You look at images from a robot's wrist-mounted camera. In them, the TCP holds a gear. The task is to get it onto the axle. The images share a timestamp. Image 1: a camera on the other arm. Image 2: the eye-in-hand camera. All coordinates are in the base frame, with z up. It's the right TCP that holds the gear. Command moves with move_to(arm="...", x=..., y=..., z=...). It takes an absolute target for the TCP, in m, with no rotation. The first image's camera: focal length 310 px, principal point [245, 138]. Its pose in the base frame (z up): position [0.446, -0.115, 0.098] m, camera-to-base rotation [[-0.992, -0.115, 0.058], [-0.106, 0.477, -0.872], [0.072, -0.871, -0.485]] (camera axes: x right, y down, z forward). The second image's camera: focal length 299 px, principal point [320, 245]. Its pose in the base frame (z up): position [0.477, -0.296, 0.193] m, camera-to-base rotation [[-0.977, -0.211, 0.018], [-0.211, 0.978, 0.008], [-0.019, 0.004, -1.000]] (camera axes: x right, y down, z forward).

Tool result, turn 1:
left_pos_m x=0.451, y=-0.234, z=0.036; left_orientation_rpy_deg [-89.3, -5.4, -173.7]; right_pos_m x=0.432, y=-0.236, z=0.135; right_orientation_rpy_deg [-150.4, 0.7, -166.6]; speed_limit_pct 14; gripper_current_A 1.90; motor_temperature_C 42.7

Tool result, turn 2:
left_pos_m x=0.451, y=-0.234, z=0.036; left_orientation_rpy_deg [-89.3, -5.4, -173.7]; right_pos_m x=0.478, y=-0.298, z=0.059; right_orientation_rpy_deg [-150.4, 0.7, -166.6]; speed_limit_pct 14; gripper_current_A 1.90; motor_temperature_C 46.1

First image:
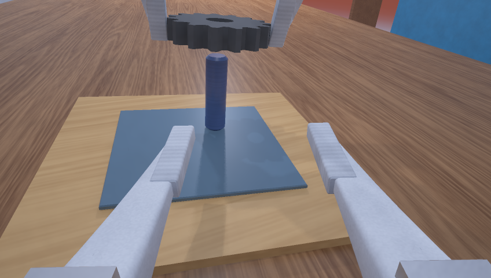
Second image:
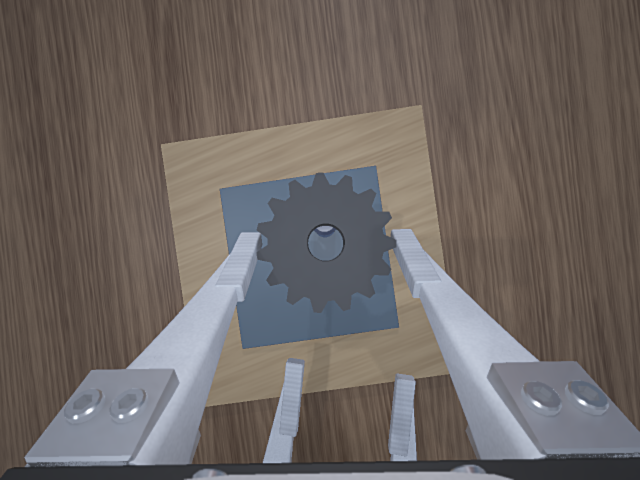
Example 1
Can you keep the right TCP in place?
move_to(arm="right", x=0.478, y=-0.298, z=0.059)
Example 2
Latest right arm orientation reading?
[-150.4, 0.7, -166.6]
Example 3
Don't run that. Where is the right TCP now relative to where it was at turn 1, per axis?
x=0.046, y=-0.062, z=-0.076
